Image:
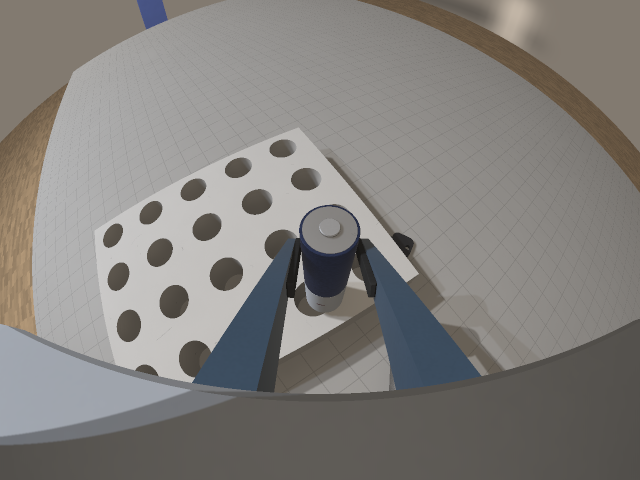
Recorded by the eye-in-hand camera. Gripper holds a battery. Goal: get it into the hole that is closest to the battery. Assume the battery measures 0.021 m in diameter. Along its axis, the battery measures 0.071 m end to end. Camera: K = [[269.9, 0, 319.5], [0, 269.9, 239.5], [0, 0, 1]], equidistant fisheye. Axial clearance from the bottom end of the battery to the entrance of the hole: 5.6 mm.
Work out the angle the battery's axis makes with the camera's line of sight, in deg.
19 deg
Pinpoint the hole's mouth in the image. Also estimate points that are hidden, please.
[313, 297]
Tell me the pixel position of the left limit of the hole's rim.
[293, 297]
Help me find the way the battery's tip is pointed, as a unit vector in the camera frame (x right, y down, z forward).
[-0.01, 0.50, 0.86]
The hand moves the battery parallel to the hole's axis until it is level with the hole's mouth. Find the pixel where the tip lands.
[324, 297]
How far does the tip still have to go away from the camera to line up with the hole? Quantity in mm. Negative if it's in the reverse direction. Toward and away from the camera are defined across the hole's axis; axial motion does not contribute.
0
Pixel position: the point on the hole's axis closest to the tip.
[312, 295]
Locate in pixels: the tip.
[324, 295]
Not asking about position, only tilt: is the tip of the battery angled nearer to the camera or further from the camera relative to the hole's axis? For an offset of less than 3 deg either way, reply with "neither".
neither
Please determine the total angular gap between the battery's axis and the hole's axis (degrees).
2 deg
